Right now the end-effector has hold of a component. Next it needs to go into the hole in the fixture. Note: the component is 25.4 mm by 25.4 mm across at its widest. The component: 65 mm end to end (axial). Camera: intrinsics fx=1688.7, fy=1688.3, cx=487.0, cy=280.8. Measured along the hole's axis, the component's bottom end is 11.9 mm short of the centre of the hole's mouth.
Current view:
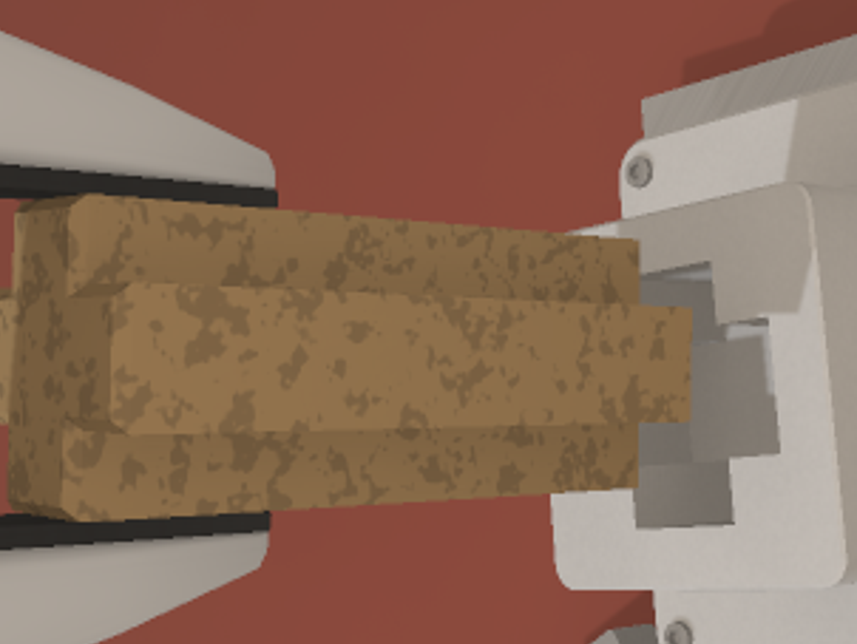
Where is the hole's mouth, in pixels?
(672, 397)

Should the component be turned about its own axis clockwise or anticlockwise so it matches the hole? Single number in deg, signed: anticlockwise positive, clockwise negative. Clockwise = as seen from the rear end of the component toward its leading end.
7

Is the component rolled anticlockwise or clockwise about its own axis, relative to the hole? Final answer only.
Clockwise

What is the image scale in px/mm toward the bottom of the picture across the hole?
9.1

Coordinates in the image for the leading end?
(606, 362)

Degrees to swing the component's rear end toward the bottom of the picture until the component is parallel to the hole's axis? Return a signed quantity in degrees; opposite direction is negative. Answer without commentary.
0

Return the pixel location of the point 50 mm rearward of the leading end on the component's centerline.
(198, 358)

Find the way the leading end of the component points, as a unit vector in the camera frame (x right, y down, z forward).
[0.74, 0.04, 0.67]

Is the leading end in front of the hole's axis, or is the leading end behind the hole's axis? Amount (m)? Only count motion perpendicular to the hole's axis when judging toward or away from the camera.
In front, 0.0015 m

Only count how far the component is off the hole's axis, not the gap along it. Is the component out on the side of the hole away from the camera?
No

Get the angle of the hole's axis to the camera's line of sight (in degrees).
42°

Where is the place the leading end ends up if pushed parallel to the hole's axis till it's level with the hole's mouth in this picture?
(682, 362)

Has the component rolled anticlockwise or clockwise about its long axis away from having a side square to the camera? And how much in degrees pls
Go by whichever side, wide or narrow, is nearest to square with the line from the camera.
0°
